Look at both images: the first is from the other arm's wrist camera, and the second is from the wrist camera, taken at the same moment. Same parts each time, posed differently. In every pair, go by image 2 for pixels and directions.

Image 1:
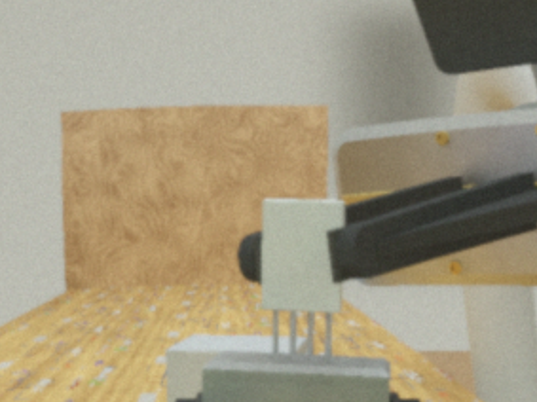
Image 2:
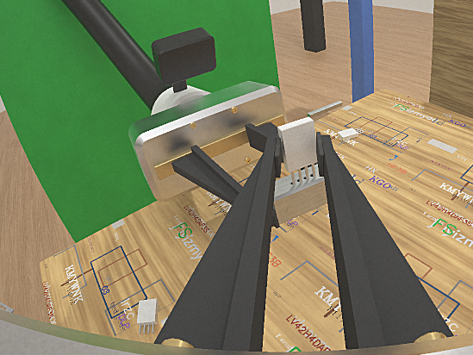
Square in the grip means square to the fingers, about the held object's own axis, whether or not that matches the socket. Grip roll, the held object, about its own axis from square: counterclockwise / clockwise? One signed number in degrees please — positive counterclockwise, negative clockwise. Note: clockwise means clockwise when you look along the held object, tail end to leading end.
24

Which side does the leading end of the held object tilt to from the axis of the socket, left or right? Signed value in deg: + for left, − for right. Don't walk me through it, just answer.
-1

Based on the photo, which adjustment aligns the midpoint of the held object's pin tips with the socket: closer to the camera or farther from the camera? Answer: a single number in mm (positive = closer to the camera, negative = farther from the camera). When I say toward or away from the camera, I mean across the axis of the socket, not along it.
-2.2

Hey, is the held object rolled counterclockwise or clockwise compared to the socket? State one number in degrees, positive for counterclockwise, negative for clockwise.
-2

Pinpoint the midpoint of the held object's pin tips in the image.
[304, 181]

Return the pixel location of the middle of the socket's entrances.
[302, 179]

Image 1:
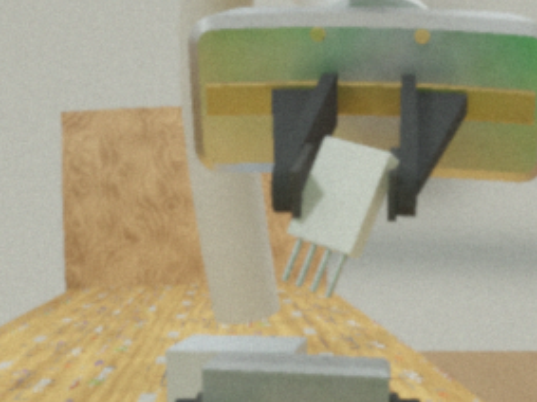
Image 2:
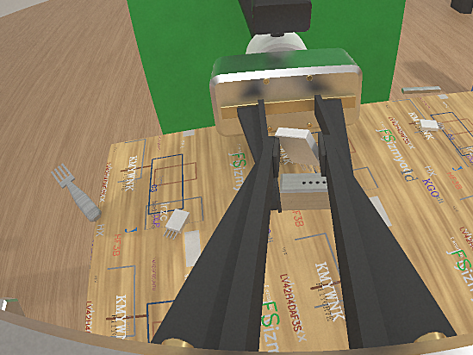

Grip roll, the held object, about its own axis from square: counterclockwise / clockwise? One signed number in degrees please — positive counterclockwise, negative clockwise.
-24

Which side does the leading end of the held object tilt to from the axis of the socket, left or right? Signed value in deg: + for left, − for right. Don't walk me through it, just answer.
-19

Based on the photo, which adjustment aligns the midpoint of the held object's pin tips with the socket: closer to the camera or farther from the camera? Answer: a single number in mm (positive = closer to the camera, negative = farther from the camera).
-4.2

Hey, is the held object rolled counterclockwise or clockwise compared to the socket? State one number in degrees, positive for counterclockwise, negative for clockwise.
-25

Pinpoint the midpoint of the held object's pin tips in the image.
[314, 171]

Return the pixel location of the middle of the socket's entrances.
[314, 182]

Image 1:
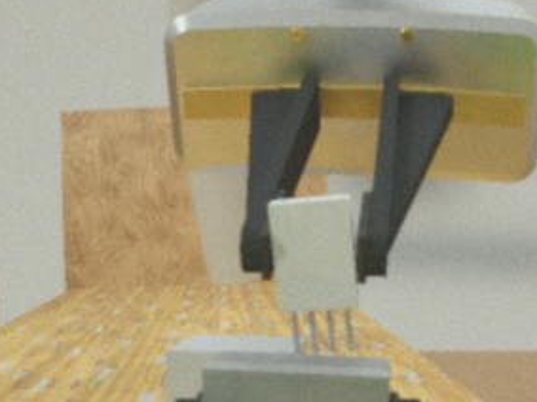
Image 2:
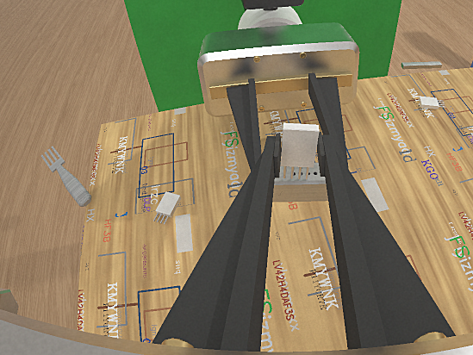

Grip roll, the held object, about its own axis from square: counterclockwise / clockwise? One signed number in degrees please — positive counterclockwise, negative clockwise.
0

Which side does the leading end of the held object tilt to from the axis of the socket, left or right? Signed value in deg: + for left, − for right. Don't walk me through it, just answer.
6

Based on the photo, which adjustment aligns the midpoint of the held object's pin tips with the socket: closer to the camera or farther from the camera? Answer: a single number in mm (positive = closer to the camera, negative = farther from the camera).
-3.1

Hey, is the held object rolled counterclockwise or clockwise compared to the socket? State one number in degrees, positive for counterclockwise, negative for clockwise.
0

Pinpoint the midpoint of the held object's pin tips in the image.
[295, 177]

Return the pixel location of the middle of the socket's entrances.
[304, 173]

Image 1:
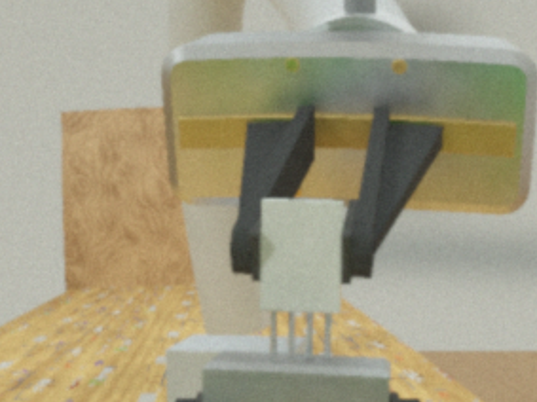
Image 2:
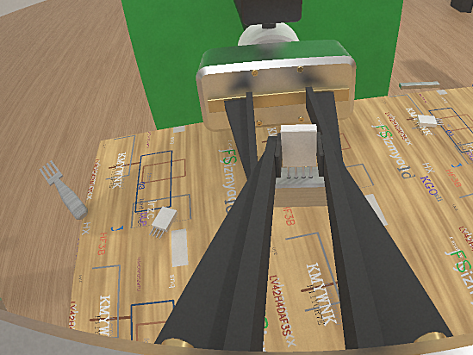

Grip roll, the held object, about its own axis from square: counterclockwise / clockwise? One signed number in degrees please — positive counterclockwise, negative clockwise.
0

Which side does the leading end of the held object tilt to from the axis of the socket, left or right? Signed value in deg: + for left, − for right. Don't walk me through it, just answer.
0

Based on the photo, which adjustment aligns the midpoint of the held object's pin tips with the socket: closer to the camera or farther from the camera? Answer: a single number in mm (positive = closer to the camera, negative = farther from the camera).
0.0

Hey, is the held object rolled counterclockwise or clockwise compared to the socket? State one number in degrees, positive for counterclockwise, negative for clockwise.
0

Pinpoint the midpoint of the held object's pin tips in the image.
[299, 176]

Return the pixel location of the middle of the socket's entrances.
[299, 177]

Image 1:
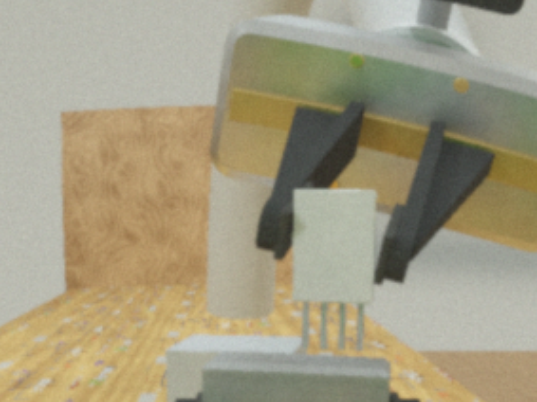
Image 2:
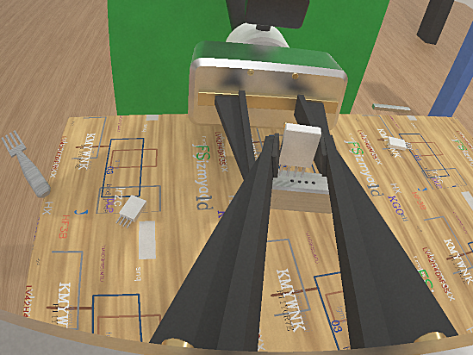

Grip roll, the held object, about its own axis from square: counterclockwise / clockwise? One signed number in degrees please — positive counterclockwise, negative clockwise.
1

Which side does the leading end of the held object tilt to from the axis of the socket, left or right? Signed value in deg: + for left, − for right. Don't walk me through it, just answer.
1

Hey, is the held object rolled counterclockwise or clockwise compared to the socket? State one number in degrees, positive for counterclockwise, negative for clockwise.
-1

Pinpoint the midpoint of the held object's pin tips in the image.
[290, 176]

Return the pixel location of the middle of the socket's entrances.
[302, 181]

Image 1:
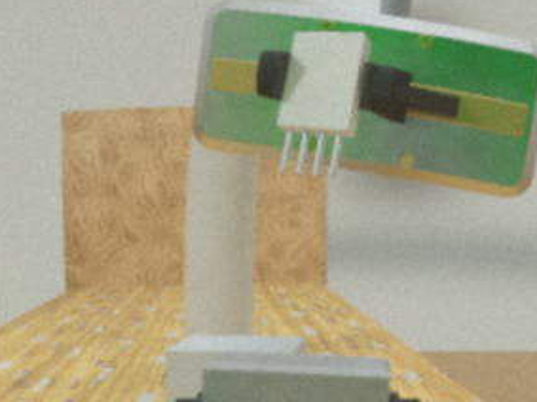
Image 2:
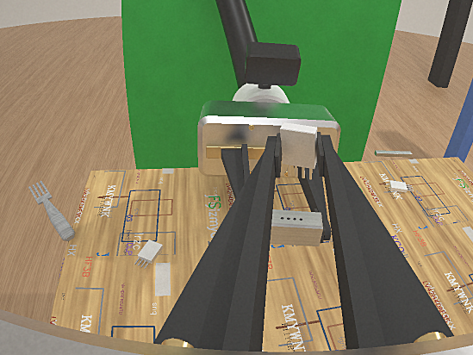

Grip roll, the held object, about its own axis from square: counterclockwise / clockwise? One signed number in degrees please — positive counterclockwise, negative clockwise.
-15

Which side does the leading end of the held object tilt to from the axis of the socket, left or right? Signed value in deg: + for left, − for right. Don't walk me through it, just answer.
-7

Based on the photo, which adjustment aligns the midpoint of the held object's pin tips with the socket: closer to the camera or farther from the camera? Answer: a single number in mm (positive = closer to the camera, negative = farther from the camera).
-7.9

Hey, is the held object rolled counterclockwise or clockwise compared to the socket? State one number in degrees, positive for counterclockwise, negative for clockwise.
-15

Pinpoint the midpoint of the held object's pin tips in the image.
[299, 176]

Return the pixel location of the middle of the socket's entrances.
[291, 218]
